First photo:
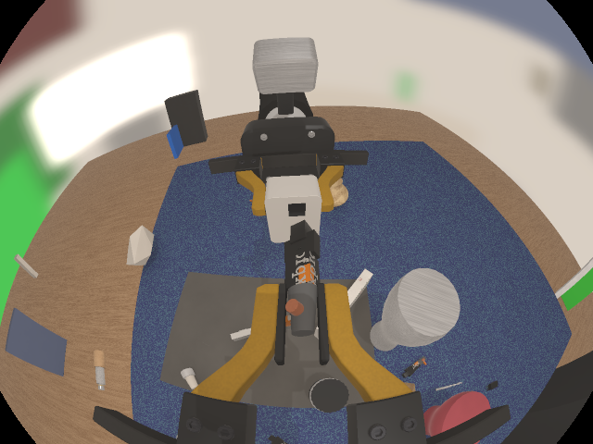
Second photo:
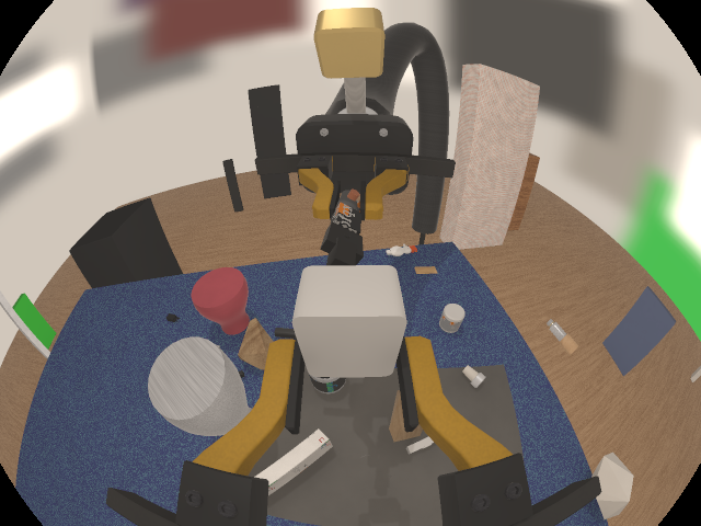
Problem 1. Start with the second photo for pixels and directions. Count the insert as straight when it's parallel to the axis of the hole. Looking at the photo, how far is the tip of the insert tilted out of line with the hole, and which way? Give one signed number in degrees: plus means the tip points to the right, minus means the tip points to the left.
-3.0°
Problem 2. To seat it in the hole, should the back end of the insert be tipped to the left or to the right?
left
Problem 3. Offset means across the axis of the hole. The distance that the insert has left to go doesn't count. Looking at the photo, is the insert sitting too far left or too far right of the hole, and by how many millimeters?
Too far left, 1.5 mm
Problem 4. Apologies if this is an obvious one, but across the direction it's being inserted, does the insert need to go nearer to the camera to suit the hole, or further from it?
nearer
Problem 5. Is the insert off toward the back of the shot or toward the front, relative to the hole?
Toward the back
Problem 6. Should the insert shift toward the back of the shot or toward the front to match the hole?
Toward the front
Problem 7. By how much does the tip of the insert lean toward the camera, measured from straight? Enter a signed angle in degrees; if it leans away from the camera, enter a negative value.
-5.4°
